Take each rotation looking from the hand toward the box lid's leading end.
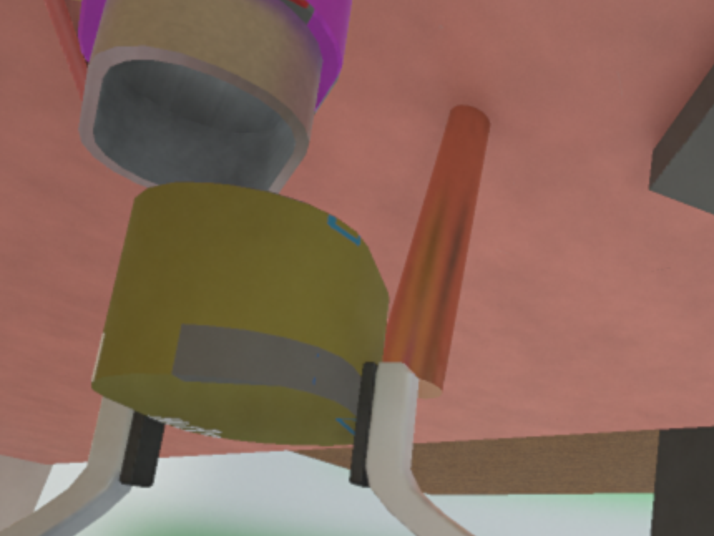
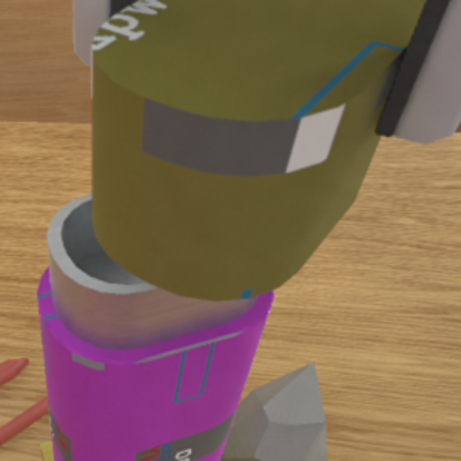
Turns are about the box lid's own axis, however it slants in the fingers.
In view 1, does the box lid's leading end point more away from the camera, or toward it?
away
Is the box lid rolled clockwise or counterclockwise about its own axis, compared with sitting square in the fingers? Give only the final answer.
clockwise
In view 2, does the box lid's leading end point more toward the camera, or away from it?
away
